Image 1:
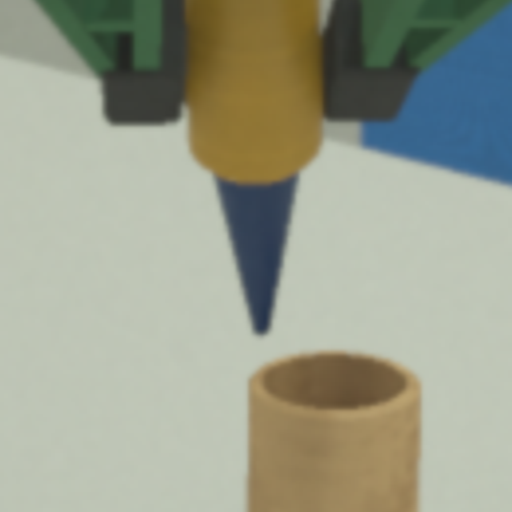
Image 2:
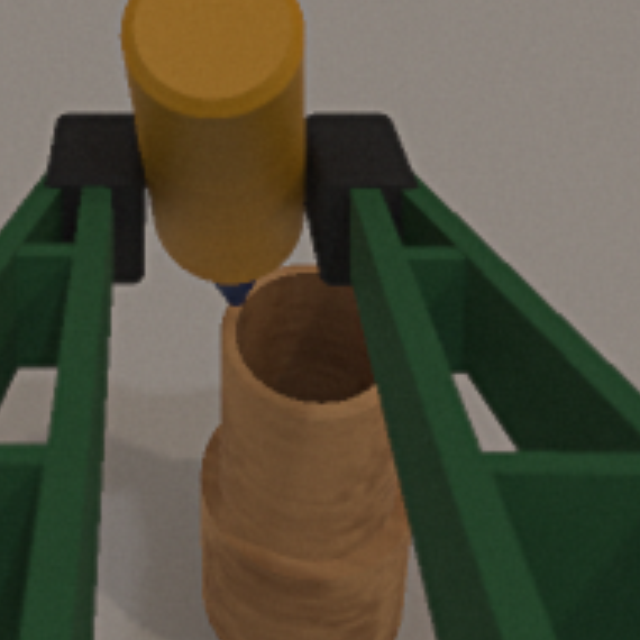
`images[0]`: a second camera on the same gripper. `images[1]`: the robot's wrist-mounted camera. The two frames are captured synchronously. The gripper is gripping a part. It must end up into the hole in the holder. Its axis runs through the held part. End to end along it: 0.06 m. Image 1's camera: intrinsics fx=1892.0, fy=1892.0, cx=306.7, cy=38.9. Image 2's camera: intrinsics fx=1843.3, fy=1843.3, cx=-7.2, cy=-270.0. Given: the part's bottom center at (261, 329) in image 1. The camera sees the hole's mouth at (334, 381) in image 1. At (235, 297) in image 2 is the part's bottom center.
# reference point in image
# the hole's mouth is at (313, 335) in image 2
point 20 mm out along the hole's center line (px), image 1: (336, 195)
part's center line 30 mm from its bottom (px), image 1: (253, 87)
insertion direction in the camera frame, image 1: [-0.01, 0.98, 0.20]
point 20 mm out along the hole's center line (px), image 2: (320, 196)
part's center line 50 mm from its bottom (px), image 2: (216, 83)
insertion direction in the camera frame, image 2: [0.07, 0.82, 0.56]
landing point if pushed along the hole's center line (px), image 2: (235, 336)
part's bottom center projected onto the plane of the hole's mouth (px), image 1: (261, 383)
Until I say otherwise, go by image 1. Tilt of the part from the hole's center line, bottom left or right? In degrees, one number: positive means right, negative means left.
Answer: 1
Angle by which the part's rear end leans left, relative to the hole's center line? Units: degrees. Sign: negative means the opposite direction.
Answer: 1
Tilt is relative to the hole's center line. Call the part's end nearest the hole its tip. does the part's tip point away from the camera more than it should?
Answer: yes
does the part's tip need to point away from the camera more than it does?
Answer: no
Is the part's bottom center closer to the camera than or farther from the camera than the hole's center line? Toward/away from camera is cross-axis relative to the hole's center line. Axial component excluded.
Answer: closer
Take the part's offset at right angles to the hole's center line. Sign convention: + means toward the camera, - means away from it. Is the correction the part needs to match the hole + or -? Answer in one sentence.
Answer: The correction is -.
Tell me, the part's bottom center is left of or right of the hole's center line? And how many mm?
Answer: left, 7.6 mm
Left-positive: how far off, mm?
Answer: 7.6 mm
